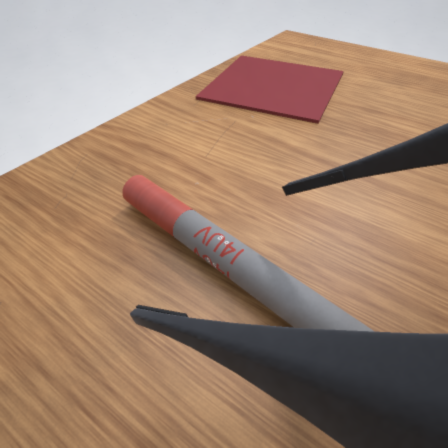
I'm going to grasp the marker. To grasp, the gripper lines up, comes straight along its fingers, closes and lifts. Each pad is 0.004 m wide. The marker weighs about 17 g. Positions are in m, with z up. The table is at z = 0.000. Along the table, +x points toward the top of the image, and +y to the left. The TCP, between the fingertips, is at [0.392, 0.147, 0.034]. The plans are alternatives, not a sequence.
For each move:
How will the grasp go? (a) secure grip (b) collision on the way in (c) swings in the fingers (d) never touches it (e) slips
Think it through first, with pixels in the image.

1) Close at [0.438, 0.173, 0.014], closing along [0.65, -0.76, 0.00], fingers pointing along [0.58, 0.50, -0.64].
Open fingertips: [99, 237] and [228, 171]
Their height above the table: 0.014 m
Way in: clear.
The fingers overlap it by 0.005 m from their tips.
They meet a corner or a slope.
That's too steep for friction to hold.
Answer: e

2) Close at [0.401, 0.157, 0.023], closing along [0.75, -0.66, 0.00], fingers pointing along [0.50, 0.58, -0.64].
Open fingertips: [122, 305] and [256, 198]
Their height above the table: 0.023 m
Way in: clear.
Between the pads: nothing. They close 0.007 m to the side of it.
Answer: d

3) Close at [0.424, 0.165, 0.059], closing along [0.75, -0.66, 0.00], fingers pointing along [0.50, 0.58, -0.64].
Open fingertips: [88, 179] and [238, 99]
Their height above the table: 0.059 m
Way in: clear.
Between the pads: nothing. They close 0.055 m to the side of it.
Answer: d

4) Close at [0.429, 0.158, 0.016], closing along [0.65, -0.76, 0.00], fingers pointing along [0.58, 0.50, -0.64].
Open fingertips: [128, 250] and [256, 179]
Their height above the table: 0.016 m
Way in: clear.
The fingers overlap it by 0.003 m from their tips.
They meet a corner or a slope.
That's too steep for friction to hold.
Answer: e

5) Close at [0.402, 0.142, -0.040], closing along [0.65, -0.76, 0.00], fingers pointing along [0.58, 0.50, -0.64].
Open fingertips: [173, 371] and [282, 286]
Their height above the table: -0.040 m
Way in: a finger hits the table at [380, 303].
Answer: b
